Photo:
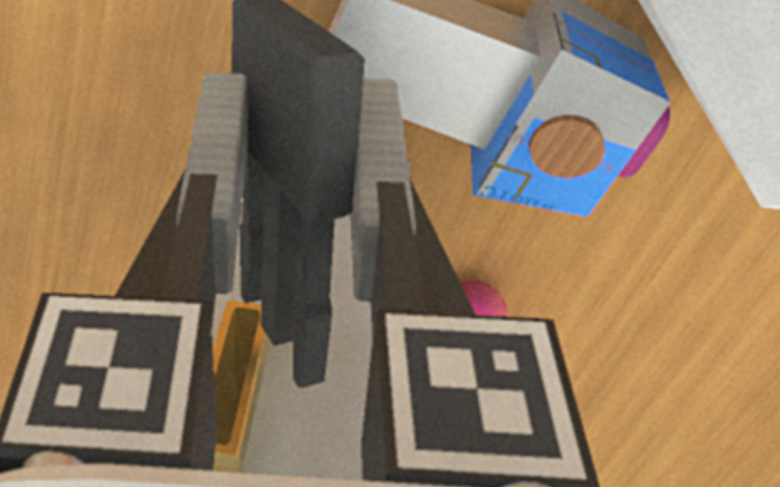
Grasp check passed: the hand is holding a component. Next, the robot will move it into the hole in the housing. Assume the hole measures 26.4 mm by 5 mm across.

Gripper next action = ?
Swing the component's tail end 3° left and 10° closer to the camera, pivoting on its tip. Roll it 34° clockwise, as seen from its tail end. Shift the component 7.8 mm left and 0.7 mm farther from the camera. Then push it straight in.
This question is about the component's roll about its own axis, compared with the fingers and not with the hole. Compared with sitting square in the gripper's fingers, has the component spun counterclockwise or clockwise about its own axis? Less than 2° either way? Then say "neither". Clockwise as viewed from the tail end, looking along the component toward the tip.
Counterclockwise
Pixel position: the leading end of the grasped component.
(279,335)
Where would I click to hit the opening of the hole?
(231,370)
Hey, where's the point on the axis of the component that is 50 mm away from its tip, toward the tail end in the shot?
(292,33)
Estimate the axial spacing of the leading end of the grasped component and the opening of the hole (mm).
8.6 mm
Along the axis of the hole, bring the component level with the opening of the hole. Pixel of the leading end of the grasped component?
(279,372)
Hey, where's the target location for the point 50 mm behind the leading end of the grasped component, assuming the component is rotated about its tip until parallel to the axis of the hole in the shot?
(277,61)
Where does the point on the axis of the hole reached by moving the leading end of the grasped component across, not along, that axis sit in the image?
(230,332)
